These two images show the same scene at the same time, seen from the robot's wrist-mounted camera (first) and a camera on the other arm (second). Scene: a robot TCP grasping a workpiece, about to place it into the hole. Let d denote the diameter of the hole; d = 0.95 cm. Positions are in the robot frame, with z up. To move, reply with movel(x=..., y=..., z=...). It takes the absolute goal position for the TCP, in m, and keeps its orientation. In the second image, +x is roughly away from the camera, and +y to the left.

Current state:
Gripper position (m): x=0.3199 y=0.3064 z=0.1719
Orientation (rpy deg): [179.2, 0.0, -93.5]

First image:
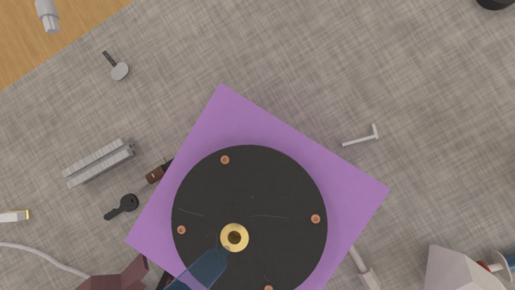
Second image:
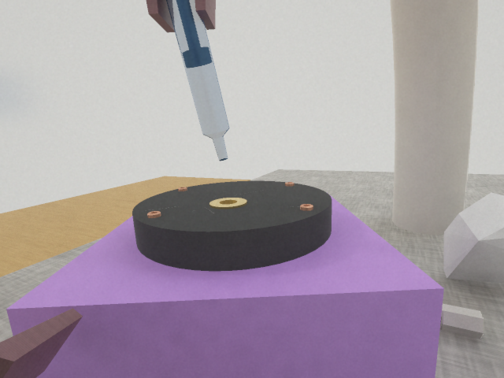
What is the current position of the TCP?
x=0.3199 y=0.3064 z=0.1719
